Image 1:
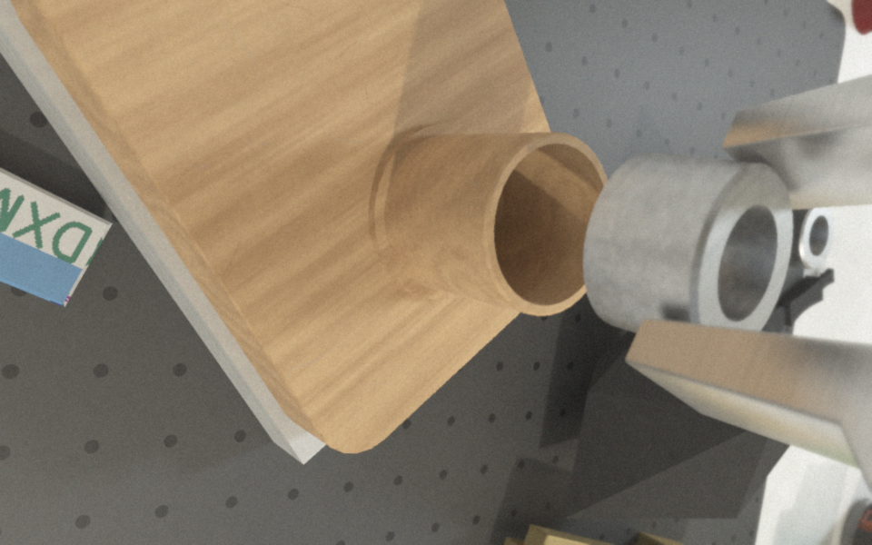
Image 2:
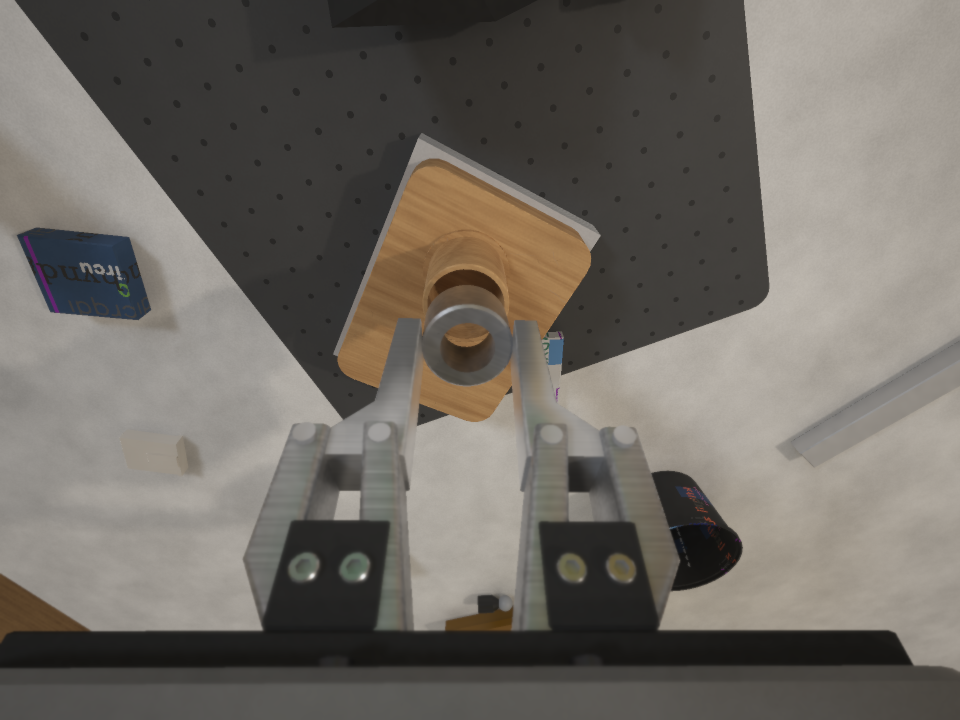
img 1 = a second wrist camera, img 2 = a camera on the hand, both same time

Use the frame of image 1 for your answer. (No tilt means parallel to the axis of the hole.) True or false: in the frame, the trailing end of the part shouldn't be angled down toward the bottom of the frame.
True
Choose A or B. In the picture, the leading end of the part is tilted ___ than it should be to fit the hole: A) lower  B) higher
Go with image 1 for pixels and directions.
B
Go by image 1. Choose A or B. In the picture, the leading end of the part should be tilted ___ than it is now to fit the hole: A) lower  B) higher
A
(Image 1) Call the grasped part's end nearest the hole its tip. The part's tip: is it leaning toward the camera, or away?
toward
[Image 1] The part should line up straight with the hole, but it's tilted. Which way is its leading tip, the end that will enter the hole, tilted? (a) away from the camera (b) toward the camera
b
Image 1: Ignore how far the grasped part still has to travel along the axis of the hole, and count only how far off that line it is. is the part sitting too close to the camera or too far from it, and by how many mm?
too far from the camera, 1.1 mm
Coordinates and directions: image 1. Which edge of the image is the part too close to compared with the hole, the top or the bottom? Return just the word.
bottom
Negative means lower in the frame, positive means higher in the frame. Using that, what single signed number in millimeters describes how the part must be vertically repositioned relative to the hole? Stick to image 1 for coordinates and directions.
+0.7 mm
